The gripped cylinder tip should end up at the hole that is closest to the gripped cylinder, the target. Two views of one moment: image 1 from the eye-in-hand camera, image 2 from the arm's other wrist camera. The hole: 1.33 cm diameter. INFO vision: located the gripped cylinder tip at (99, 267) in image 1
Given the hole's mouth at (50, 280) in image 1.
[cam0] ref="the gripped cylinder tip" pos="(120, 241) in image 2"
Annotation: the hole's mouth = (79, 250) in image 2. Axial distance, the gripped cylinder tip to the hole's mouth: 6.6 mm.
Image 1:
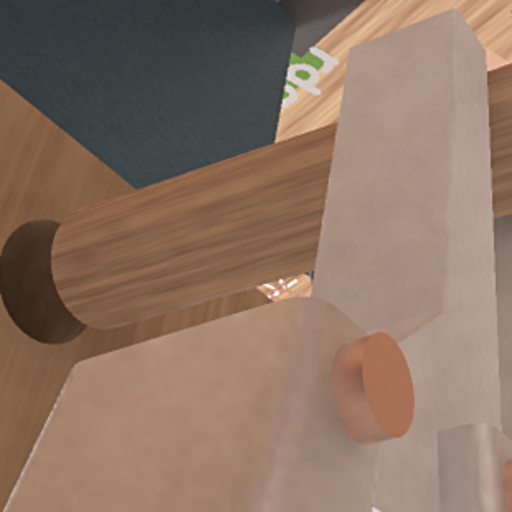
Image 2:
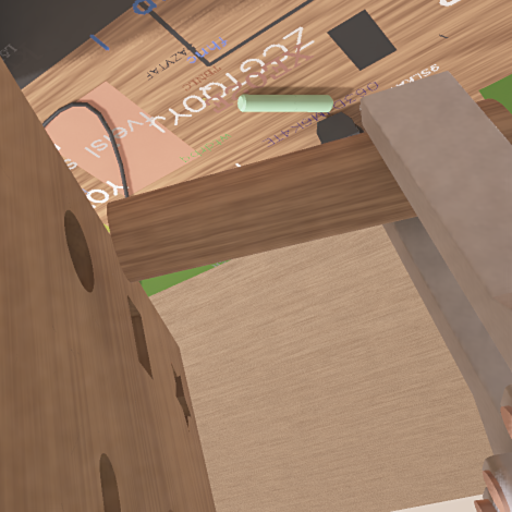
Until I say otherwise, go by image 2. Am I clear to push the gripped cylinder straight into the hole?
Yes. It's lined up and straight, so slide it straight in.
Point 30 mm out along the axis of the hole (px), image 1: (290, 203)
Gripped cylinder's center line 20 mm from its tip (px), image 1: (261, 216)
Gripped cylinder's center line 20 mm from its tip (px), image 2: (252, 208)
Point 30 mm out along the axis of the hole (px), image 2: (275, 199)
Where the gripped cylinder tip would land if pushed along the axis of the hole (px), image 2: (79, 252)
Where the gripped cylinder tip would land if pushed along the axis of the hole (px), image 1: (49, 283)
